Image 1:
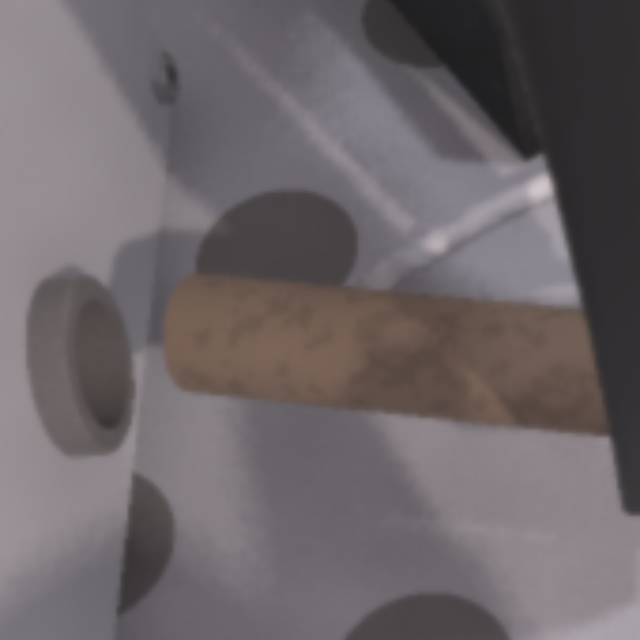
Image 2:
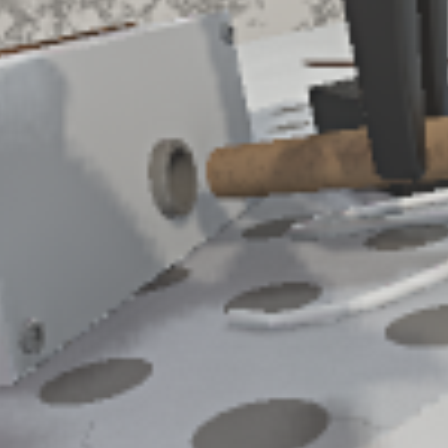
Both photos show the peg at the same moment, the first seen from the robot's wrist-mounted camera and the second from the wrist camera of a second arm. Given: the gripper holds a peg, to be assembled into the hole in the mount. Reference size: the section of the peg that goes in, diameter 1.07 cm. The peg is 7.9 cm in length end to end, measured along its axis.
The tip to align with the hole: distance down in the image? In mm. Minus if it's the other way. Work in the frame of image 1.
2.0

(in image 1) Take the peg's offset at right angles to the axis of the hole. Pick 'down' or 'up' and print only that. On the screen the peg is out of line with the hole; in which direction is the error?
up

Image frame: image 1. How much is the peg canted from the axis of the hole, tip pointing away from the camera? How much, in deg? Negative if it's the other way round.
10

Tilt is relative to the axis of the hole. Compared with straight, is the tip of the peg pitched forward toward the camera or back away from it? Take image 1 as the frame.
The tip is pitched back away from the camera.

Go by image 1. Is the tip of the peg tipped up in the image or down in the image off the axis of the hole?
up

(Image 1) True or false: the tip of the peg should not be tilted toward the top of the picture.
True

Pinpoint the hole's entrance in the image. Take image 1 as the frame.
(102, 364)

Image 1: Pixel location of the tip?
(193, 332)

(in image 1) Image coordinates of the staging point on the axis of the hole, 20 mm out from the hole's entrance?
(326, 343)

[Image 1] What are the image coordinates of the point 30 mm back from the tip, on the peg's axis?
(515, 364)

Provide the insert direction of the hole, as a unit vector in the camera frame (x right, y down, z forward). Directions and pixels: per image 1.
[-1.00, 0.09, 0.03]

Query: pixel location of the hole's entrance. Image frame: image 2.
(181, 177)

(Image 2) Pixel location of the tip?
(222, 173)

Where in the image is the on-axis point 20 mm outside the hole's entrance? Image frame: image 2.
(273, 166)

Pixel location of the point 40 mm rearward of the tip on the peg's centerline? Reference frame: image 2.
(397, 153)

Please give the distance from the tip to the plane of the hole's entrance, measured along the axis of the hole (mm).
7.6 mm

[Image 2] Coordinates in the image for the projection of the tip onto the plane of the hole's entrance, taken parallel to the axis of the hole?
(188, 177)

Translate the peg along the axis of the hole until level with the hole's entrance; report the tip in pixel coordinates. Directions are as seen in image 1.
(109, 340)
